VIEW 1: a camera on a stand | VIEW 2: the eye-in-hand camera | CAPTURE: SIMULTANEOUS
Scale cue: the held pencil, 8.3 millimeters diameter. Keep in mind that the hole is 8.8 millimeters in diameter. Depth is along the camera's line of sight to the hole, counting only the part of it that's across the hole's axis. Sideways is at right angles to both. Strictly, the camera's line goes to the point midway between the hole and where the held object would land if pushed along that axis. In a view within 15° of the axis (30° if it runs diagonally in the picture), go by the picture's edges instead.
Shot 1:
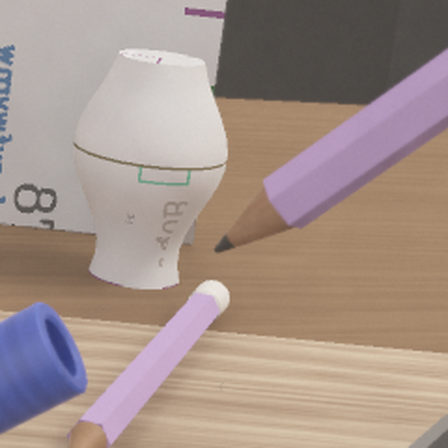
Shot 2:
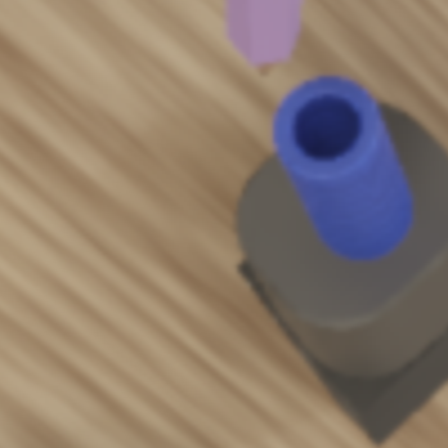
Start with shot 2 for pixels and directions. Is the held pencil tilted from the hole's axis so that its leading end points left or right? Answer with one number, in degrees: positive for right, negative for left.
-10
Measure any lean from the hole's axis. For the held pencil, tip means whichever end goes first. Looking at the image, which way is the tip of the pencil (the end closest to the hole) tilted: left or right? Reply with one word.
left
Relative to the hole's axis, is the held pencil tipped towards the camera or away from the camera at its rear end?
Towards
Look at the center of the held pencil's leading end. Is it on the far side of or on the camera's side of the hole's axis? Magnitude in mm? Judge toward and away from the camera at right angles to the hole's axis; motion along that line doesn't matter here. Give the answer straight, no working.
Camera's side, 2.4 mm
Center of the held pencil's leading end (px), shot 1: (215, 250)
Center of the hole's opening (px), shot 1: (63, 346)
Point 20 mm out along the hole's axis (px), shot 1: (192, 280)
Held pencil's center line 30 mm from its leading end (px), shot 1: (398, 123)
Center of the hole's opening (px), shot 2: (325, 125)
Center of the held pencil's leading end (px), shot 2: (264, 72)
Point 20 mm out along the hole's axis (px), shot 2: (294, 55)
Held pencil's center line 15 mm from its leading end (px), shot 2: (263, 18)
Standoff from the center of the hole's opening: 24.0 mm
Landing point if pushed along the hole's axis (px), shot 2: (303, 155)
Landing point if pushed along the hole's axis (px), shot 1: (63, 328)
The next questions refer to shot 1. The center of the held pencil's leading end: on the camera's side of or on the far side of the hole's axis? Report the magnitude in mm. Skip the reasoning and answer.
Far side, 4.2 mm
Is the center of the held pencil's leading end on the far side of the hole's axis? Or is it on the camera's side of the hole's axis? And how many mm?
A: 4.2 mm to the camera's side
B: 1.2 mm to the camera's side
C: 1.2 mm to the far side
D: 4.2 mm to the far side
D
